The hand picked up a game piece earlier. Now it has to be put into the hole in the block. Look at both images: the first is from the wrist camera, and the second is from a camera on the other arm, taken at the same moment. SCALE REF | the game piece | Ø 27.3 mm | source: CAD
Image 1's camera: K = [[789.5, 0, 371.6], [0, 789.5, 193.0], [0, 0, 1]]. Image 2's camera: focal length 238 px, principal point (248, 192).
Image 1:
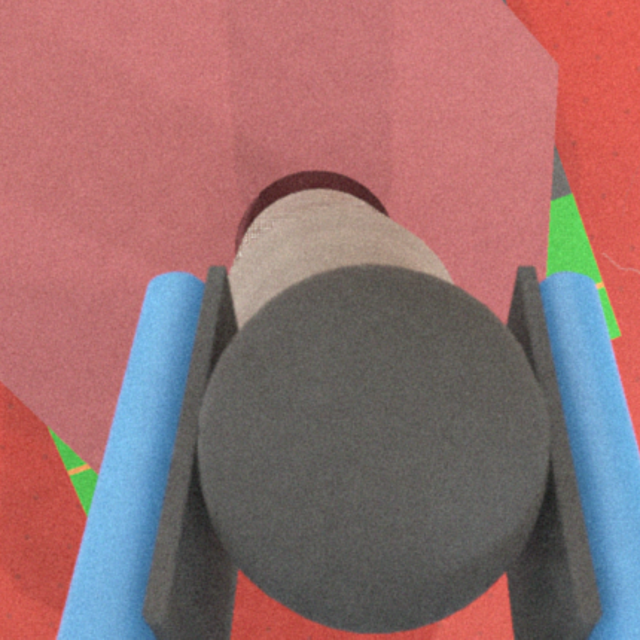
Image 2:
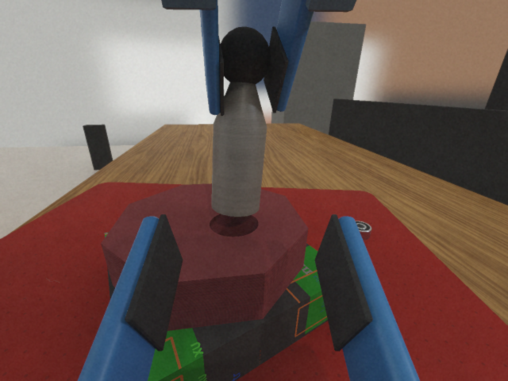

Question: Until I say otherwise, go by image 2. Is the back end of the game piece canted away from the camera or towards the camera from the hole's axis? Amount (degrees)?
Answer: 2.9 degrees away

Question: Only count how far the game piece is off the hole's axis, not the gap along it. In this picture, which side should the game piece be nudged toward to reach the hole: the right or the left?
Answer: It should be nudged toward the left.

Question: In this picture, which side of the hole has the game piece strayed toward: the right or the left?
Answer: It has strayed toward the right.
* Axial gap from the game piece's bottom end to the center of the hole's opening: 0.0114 m
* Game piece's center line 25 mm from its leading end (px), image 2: (238, 164)
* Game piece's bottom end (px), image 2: (235, 206)
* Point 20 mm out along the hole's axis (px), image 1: (313, 273)
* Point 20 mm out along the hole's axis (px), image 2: (233, 192)
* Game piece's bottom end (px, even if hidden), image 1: (319, 271)
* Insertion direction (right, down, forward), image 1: [-0.05, -0.10, 0.99]
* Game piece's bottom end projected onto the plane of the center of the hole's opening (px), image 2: (235, 224)
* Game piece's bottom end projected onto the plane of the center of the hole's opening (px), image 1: (320, 258)
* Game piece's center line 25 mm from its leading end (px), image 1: (329, 300)
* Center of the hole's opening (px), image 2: (234, 222)
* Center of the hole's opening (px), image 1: (316, 251)

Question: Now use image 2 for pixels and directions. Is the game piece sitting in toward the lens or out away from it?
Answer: in

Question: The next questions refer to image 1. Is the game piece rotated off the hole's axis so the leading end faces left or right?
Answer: Left

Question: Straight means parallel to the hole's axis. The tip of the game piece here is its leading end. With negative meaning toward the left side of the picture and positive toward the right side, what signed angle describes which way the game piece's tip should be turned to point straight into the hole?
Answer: +4.1°
